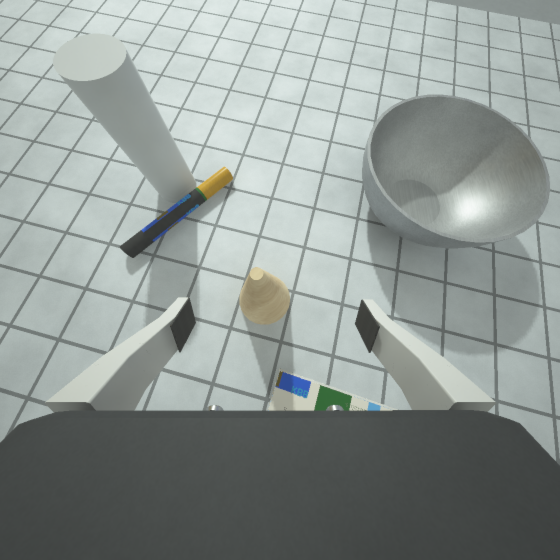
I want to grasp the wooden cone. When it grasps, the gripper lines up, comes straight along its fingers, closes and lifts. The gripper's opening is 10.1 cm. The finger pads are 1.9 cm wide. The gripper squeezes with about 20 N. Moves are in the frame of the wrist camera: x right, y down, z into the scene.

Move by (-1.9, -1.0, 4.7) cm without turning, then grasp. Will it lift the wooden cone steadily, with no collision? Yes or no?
Yes

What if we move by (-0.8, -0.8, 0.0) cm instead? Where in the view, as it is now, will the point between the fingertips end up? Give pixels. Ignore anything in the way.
(263, 298)

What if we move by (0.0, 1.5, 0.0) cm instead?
(275, 336)

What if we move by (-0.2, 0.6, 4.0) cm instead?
(274, 311)

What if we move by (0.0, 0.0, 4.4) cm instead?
(277, 303)

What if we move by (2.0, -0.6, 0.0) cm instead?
(308, 301)

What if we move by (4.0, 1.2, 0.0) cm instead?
(341, 330)

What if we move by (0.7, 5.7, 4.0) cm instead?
(285, 372)

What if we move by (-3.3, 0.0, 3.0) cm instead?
(234, 305)
